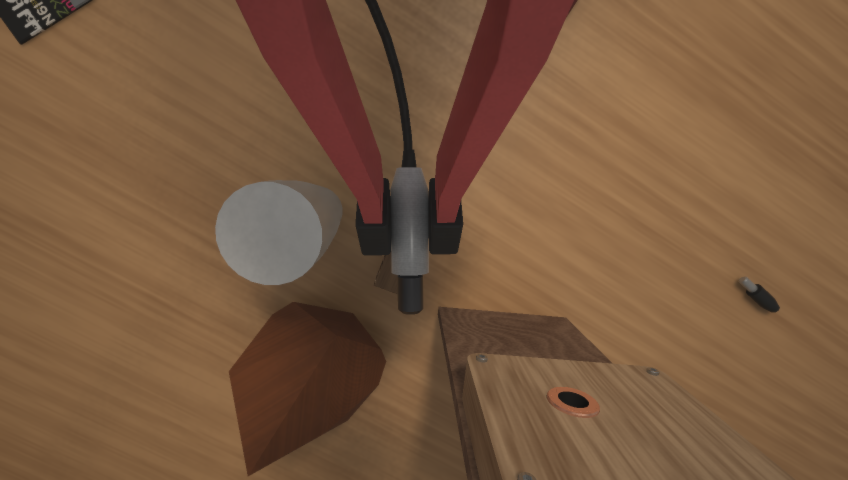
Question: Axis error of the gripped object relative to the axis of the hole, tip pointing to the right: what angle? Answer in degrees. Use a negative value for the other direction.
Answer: 7

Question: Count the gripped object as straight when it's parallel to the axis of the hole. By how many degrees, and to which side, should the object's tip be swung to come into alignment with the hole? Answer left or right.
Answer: 7 degrees, left

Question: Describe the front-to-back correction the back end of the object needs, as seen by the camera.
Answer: Leaning toward the camera

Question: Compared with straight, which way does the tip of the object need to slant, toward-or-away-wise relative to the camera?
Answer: Away from the camera

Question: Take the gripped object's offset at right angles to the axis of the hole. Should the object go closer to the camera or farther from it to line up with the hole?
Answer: Closer

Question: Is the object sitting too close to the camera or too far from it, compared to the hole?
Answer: Too far

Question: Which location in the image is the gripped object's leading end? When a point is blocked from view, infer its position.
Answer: [410, 312]

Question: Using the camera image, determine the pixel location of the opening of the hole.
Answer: [573, 399]

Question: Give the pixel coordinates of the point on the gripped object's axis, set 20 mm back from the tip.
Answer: [410, 254]

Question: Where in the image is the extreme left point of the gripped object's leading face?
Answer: [402, 311]

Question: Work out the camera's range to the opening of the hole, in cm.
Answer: 14.9 cm

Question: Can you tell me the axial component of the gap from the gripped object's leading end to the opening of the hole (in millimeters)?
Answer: 18 mm

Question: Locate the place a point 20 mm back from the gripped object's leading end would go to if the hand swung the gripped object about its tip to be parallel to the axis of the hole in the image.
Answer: [416, 255]

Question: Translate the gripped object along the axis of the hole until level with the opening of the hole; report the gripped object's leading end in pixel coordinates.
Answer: [405, 359]
